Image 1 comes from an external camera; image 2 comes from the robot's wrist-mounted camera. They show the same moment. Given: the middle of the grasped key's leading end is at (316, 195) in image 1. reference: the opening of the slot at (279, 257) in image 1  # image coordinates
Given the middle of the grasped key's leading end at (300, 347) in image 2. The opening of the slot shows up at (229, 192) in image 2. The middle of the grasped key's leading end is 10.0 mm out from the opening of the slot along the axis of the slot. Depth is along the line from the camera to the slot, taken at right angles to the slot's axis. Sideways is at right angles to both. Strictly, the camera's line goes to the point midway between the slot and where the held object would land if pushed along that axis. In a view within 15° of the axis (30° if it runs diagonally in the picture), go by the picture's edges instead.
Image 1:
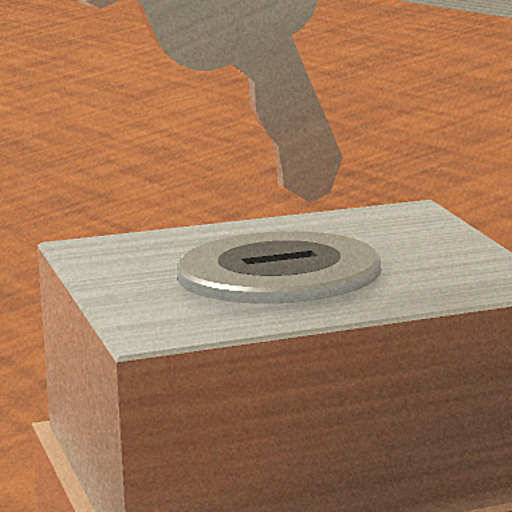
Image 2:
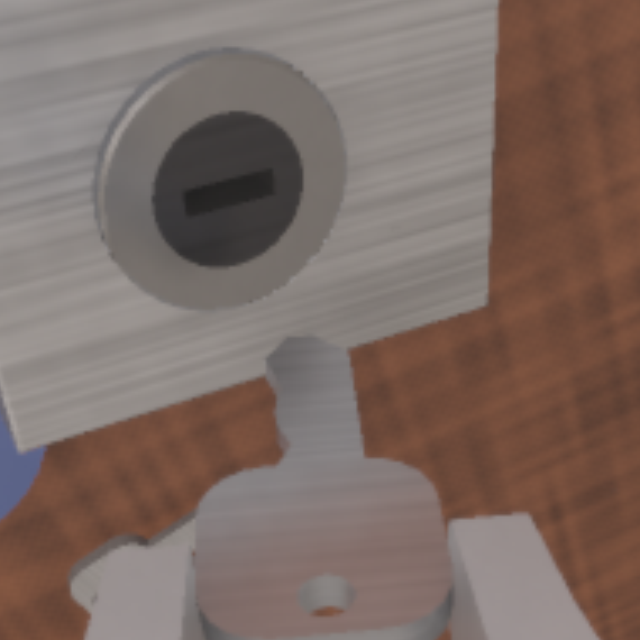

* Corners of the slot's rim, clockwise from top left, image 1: (240, 259), (311, 250), (317, 256), (246, 265)
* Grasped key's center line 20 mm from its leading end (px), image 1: (246, 32)
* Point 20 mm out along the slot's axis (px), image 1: (273, 89)
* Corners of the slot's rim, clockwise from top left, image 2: (182, 191), (272, 167), (275, 194), (186, 217)
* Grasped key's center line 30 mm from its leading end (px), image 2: (325, 586)
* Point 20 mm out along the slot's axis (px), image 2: (327, 298)
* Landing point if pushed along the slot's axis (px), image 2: (256, 294)
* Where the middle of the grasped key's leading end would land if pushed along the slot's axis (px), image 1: (319, 281)
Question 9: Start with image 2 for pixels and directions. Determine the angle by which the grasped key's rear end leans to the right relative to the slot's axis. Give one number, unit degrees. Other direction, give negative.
-18
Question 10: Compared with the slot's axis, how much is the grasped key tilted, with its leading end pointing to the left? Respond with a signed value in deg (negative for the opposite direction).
-18
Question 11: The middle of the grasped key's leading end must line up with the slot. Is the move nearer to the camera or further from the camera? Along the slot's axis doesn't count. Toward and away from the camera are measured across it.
Nearer
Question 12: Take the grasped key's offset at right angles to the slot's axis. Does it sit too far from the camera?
Yes.
